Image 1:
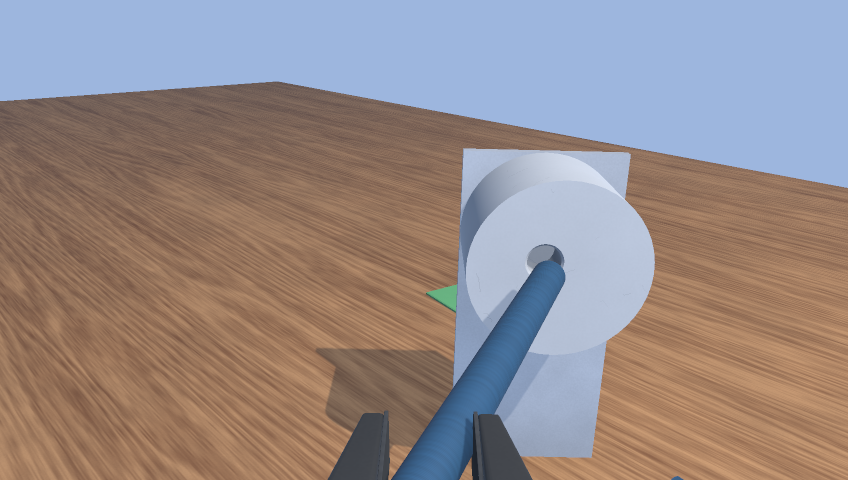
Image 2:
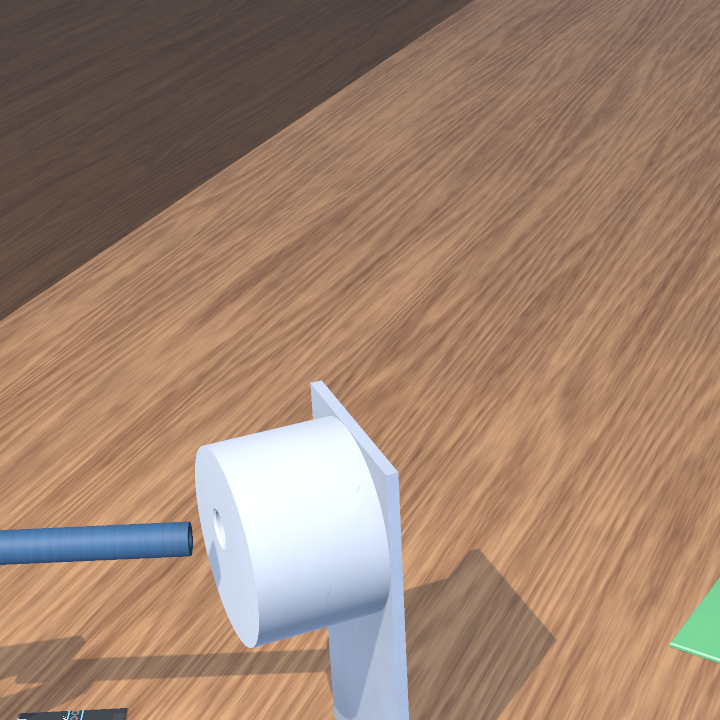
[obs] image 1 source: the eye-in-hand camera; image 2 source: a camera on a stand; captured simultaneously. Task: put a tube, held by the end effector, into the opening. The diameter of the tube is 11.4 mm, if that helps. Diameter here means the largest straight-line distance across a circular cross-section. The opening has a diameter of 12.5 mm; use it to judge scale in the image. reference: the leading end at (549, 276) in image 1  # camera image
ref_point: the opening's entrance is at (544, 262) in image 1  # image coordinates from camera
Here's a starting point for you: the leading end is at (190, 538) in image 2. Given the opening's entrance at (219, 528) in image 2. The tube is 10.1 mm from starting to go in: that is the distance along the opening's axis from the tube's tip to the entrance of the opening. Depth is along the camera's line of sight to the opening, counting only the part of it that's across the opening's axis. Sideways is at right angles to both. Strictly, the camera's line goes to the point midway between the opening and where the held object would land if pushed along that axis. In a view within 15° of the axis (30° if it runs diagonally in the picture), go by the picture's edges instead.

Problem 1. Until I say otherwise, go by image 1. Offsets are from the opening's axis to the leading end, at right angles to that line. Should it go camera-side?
Yes.

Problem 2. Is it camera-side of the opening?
No.
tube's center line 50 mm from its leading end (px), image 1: (510, 340)
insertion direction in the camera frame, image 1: [0.00, -0.34, 0.94]
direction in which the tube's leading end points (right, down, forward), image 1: [0.38, -0.31, 0.87]
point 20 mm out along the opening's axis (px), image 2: (160, 543)
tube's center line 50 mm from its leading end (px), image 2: (39, 545)
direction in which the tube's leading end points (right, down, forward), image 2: [1.00, -0.05, -0.03]
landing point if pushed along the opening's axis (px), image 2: (219, 531)
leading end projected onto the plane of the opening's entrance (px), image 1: (544, 265)

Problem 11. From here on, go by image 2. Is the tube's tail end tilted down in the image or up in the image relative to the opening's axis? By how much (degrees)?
up, 12°

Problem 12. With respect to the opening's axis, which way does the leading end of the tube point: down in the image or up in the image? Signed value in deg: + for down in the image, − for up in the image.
12
